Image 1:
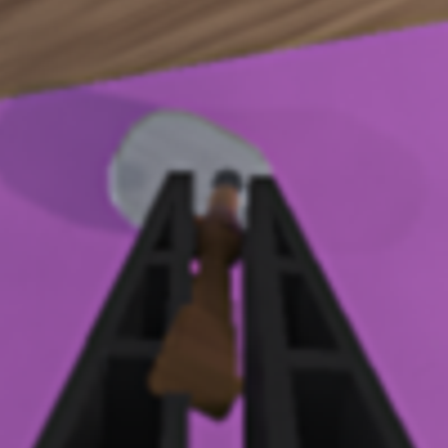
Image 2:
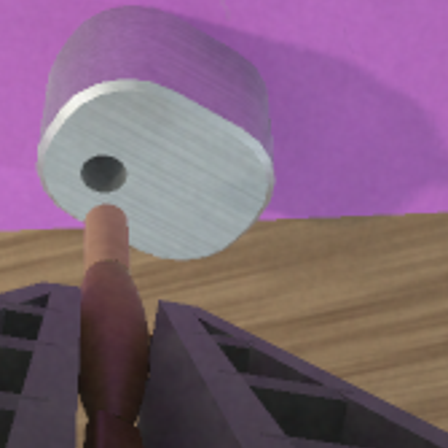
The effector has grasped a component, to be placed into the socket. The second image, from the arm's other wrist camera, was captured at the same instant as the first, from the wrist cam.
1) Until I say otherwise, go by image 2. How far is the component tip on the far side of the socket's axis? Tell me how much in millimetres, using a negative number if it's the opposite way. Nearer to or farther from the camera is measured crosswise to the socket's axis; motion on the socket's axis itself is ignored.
-2.0
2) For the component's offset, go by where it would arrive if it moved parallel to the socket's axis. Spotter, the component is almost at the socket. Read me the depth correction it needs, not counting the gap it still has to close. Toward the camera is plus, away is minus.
-2.0 mm
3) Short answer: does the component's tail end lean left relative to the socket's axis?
no
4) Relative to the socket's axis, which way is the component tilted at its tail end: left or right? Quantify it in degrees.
right, 3°
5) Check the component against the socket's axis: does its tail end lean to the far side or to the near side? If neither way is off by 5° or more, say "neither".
near side
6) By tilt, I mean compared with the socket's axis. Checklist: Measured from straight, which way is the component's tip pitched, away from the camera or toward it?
The tip is pitched 11° away from the camera.
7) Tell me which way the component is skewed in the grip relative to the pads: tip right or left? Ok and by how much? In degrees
left, 4°
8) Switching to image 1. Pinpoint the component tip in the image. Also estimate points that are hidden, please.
(224, 198)
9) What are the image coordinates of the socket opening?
(227, 184)
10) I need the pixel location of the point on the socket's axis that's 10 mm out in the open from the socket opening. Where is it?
(228, 186)
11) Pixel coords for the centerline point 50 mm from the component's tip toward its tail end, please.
(210, 287)
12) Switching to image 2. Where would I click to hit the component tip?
(105, 219)
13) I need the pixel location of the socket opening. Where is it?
(103, 174)
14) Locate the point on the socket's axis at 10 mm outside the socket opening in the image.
(99, 222)
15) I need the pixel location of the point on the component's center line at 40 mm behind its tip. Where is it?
(112, 414)
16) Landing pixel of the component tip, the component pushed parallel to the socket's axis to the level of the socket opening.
(110, 162)
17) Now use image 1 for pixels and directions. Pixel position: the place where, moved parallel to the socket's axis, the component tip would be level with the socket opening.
(223, 194)
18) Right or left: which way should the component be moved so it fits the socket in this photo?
right
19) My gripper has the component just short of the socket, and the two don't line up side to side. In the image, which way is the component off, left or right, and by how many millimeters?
Left, 0.7 mm
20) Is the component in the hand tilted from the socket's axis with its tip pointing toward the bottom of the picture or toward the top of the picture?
up
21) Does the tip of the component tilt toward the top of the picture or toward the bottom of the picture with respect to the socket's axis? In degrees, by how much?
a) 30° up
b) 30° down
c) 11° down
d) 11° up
d
